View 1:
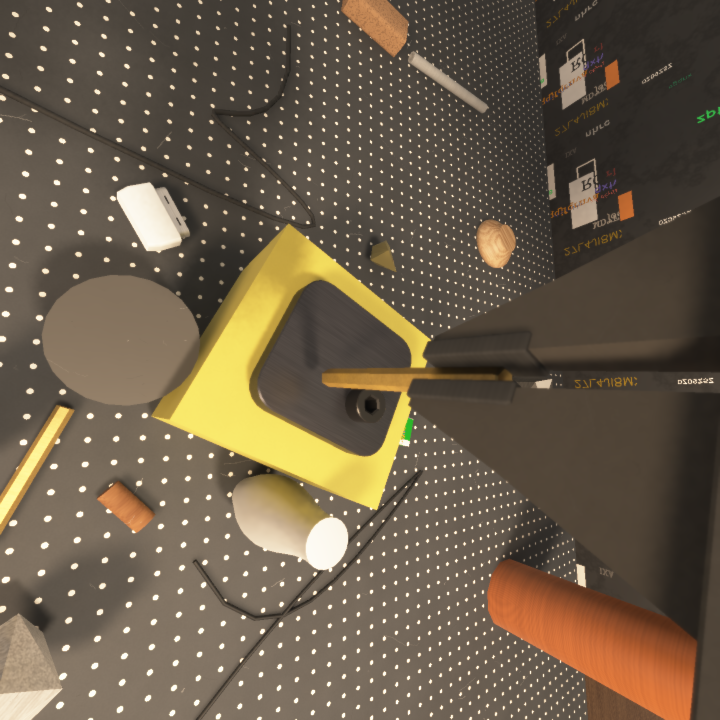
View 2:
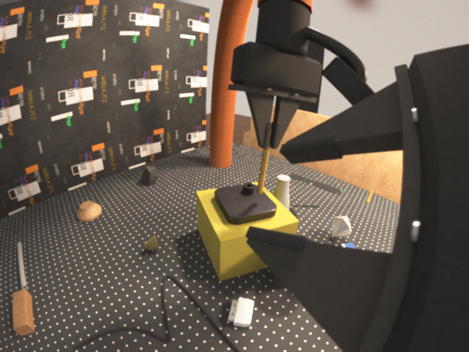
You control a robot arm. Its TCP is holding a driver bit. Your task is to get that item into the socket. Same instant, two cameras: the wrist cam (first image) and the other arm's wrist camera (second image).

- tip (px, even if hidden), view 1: (328, 377)
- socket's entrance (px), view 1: (372, 404)
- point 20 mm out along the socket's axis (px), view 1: (401, 404)
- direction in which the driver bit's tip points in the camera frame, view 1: [-0.57, 0.03, 0.82]
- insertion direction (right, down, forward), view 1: [-0.57, 0.11, 0.81]
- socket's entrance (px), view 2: (248, 185)
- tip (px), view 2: (259, 192)
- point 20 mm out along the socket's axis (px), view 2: (250, 171)
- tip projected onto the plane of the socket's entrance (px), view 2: (259, 195)
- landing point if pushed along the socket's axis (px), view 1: (324, 378)
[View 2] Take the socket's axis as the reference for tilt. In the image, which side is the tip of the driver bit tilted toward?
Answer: Left
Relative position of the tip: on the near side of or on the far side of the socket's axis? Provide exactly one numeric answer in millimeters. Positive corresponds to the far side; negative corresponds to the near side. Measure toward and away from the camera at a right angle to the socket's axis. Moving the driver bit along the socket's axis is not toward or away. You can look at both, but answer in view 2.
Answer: -23.1
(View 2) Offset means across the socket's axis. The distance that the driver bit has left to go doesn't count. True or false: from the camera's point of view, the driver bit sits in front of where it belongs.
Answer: True
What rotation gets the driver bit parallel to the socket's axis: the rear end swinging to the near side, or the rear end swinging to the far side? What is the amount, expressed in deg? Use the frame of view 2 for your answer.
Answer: 4° to the near side
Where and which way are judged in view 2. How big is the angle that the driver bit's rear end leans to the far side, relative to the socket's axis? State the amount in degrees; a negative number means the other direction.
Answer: 4
